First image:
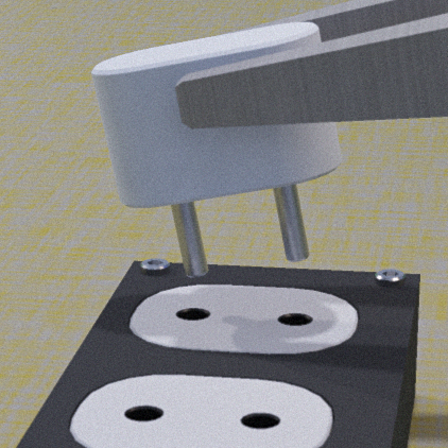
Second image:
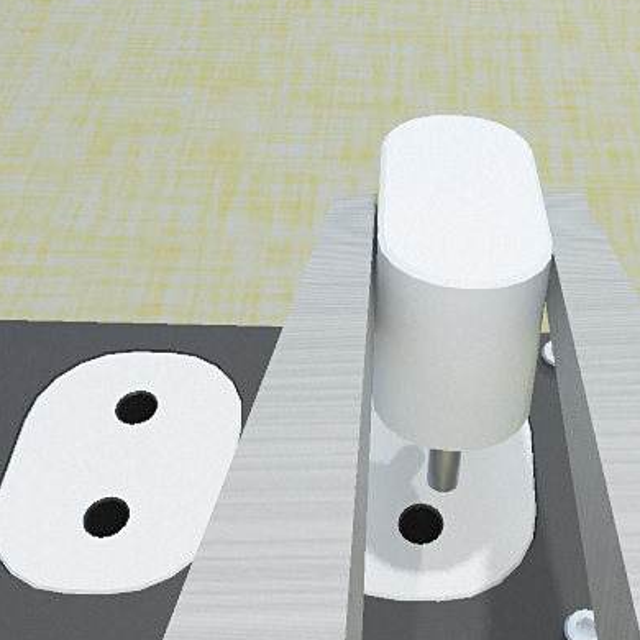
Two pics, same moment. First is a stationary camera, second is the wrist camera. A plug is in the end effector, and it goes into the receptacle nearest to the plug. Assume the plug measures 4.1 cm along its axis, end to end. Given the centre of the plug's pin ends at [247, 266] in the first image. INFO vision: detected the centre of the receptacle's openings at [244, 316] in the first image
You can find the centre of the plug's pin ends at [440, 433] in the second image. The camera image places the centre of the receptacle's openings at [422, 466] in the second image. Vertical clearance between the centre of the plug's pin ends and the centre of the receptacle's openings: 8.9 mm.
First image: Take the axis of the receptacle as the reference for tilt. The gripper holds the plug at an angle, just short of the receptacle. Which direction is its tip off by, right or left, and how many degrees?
Right, 11 degrees
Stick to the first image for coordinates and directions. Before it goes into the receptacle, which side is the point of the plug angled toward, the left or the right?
It's angled toward the right.
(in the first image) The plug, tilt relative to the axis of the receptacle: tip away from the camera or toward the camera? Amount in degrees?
4° toward
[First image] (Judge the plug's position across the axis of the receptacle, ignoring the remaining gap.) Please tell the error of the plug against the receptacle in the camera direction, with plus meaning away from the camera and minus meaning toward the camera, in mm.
+2 mm
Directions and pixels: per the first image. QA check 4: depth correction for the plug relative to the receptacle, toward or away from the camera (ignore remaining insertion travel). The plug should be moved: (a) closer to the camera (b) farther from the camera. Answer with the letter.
a
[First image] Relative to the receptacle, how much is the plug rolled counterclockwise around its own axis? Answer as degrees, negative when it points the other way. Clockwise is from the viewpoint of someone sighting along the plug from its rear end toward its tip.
2
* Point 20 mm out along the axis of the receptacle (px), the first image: [243, 213]
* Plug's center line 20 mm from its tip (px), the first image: [226, 161]
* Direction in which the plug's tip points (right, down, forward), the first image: [0.20, 0.92, 0.33]
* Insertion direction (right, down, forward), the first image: [0.01, 0.91, 0.41]
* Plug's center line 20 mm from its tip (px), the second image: [450, 322]
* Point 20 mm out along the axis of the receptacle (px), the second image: [424, 382]
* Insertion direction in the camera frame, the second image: [-0.03, 0.74, 0.67]
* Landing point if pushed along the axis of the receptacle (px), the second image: [438, 468]
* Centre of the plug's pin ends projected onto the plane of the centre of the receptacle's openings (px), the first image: [247, 312]
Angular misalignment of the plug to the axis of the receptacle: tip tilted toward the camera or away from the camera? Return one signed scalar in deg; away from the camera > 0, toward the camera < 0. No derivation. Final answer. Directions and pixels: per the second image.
-11
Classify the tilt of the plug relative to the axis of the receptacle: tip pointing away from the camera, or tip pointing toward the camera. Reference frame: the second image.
Toward
